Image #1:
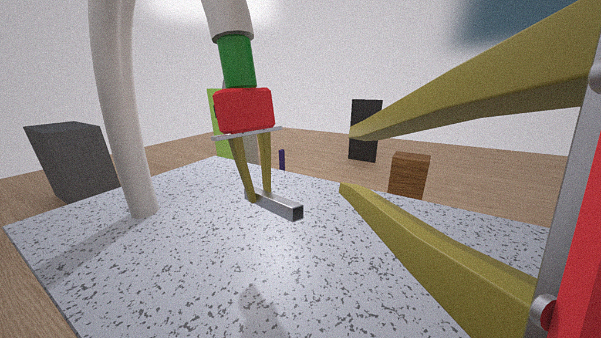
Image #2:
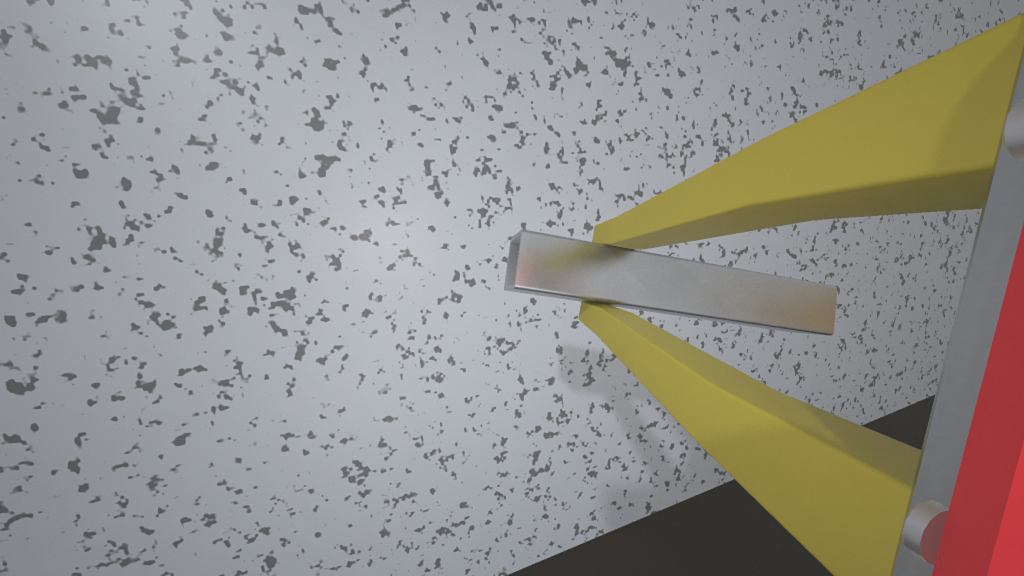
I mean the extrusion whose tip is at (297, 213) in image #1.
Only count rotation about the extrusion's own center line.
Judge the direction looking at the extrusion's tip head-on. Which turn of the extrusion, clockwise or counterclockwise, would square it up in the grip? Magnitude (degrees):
8° counterclockwise
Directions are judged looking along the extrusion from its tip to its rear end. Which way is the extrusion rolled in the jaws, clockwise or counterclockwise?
clockwise
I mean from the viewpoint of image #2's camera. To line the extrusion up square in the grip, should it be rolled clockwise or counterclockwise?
clockwise
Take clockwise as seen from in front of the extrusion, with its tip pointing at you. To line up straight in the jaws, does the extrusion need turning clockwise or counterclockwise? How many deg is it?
8° counterclockwise
